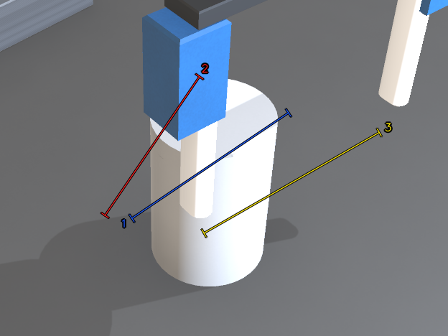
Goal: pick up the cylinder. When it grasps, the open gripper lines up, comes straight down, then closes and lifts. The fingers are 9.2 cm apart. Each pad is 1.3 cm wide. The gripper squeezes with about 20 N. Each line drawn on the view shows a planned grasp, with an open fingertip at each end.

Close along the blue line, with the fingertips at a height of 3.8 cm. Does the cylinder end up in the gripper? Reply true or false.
true
